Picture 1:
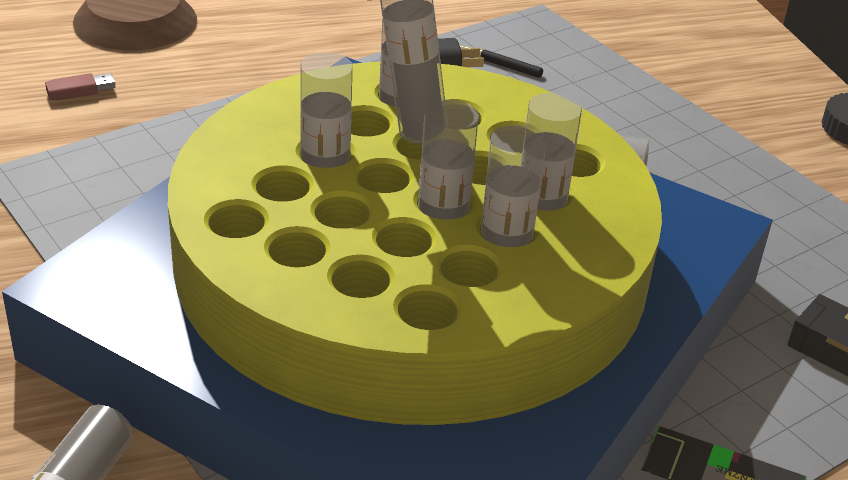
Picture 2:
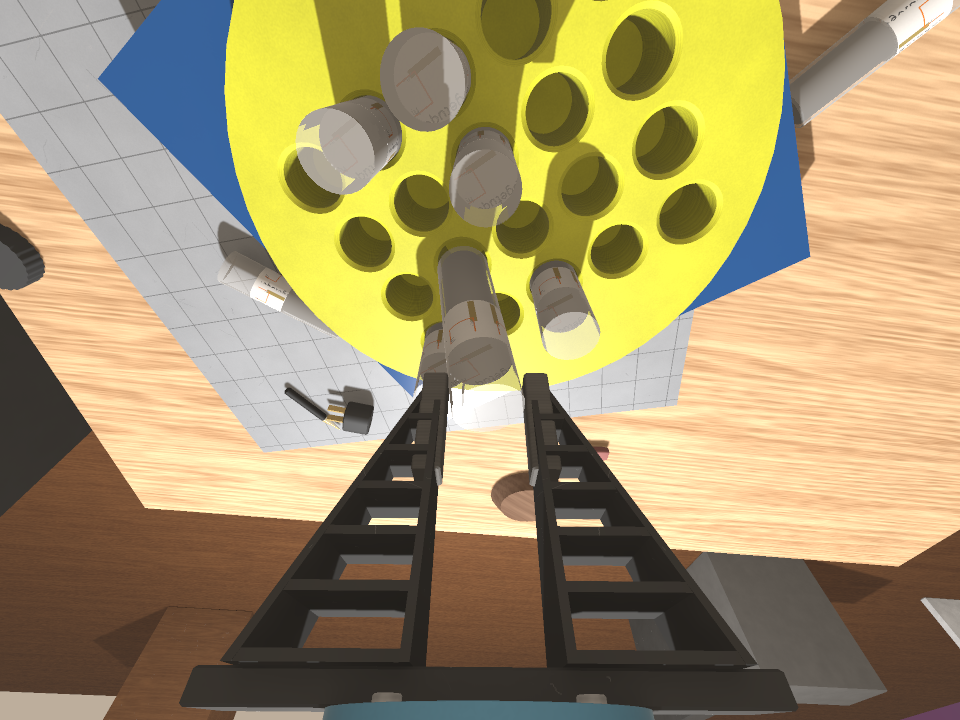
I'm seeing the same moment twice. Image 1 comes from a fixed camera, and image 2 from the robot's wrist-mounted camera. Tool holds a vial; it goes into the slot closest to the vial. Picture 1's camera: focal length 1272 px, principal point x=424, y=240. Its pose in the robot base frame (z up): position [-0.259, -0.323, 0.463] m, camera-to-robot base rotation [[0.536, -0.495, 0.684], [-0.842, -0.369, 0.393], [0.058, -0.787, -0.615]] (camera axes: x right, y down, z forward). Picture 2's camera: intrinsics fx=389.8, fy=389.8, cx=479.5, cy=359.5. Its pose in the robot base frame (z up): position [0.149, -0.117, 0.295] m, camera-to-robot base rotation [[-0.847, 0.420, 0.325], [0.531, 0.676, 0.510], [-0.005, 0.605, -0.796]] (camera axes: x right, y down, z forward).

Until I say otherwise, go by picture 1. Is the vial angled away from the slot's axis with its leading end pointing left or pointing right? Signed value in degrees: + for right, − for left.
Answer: +10
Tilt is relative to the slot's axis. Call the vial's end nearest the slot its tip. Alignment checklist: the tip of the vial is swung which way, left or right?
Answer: right
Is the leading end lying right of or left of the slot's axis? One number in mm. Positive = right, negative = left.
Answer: +1
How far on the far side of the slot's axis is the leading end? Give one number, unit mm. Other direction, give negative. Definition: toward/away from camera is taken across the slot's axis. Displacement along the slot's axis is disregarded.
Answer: -2
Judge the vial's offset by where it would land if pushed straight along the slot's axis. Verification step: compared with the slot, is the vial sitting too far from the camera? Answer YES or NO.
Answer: NO
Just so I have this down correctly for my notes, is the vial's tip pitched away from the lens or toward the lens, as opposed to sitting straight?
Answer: Toward
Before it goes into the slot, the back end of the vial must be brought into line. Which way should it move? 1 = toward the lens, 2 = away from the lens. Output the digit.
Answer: 1
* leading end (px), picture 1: x=424, y=131
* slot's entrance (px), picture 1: x=422, y=143
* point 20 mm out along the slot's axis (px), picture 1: x=424, y=109
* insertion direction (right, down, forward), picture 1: [-0.06, 0.79, 0.61]
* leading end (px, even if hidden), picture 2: x=462, y=268
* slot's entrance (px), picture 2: x=462, y=265
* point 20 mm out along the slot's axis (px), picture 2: x=460, y=283
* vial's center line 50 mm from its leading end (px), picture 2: x=474, y=334
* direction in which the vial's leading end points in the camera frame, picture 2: [-0.13, -0.69, 0.71]
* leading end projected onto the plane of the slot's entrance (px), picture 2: x=463, y=261
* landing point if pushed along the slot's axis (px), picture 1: x=423, y=146
